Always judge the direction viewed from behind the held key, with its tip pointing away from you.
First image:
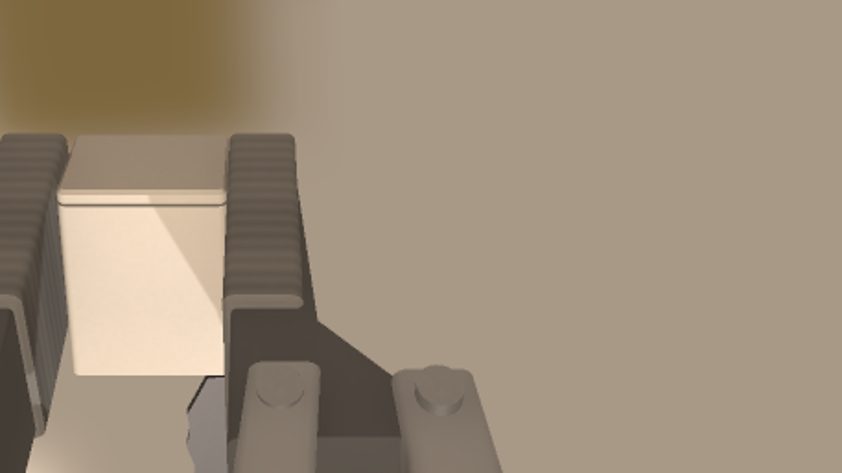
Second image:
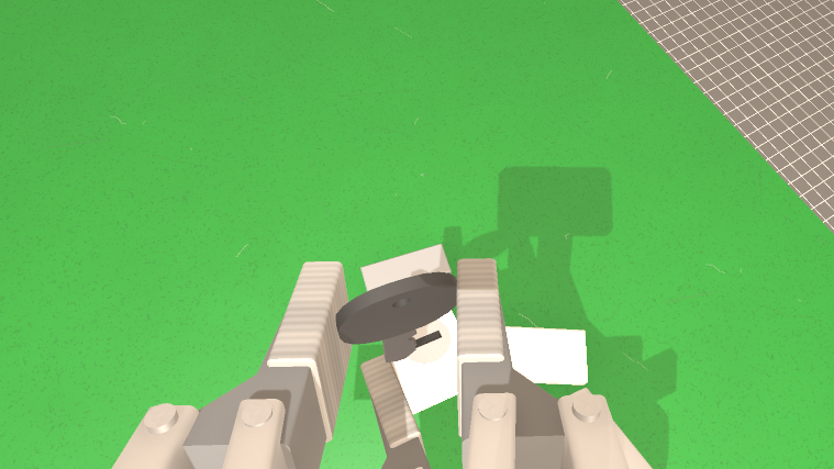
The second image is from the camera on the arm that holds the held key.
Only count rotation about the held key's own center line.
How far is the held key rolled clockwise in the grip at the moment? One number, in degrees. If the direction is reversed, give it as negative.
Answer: -19.6

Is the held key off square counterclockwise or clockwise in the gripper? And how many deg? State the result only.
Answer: 19.6° counterclockwise
